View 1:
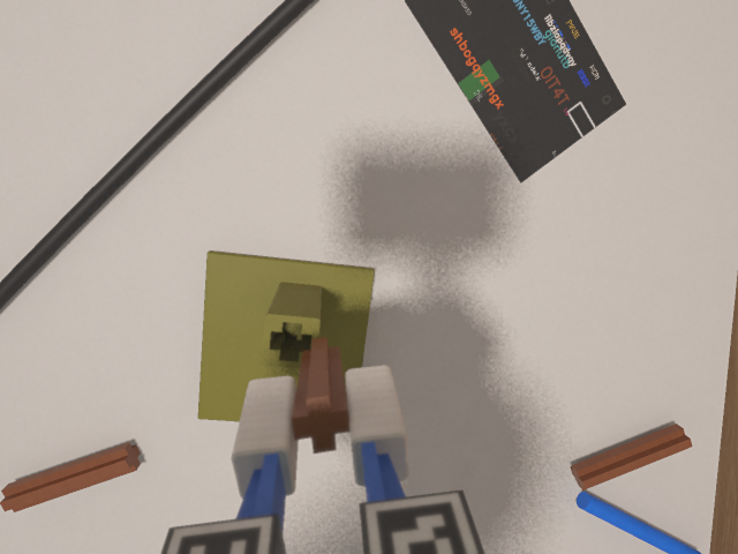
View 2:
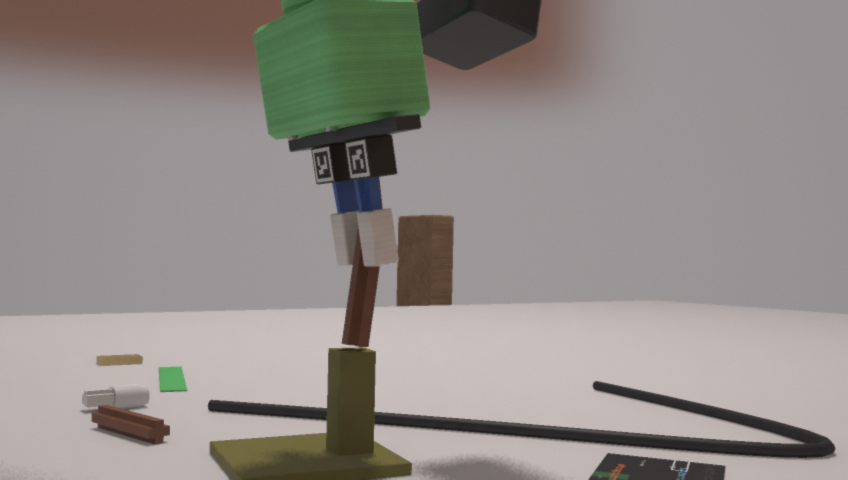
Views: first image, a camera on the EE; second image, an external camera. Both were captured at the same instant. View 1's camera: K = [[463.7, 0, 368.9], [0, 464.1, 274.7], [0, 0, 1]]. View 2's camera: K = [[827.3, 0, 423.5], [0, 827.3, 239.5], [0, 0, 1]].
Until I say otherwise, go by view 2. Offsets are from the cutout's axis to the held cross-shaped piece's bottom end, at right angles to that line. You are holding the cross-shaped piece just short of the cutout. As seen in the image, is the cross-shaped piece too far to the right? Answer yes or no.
Yes
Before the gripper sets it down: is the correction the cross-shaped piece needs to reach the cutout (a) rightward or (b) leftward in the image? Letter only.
b
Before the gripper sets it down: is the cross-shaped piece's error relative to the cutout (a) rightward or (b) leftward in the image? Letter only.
a
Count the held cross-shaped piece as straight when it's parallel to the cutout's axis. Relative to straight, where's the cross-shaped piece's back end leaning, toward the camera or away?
It's leaning away from the camera.
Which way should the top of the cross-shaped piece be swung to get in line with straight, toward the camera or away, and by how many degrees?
Toward the camera, 2.8°
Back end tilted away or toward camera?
away
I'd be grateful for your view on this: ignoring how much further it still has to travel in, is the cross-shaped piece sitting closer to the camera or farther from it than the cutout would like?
closer
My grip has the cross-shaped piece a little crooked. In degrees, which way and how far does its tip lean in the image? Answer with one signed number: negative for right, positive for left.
6.7°
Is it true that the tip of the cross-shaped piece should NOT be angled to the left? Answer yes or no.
yes
